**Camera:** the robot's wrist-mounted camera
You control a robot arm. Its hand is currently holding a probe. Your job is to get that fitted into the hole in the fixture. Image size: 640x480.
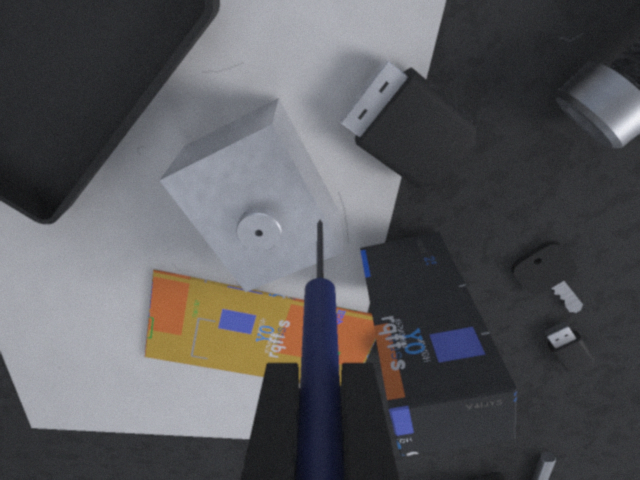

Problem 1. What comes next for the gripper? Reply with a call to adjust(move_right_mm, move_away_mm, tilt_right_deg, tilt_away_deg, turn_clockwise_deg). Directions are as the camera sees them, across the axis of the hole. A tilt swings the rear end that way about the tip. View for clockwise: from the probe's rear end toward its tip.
adjust(-21.7, 9.2, 1, 0, 0)
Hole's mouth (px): (258, 233)
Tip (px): (320, 219)
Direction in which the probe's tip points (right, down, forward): [0.00, -0.53, 0.85]
